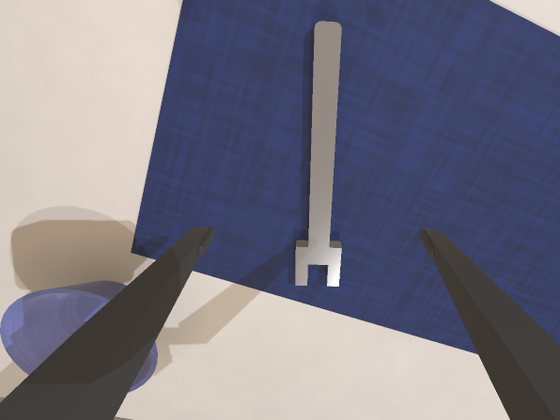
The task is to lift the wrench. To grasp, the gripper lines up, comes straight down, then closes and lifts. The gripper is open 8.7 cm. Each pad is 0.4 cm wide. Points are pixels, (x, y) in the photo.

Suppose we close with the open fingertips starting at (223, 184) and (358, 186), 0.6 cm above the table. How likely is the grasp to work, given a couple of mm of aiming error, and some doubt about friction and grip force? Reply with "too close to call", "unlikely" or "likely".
too close to call
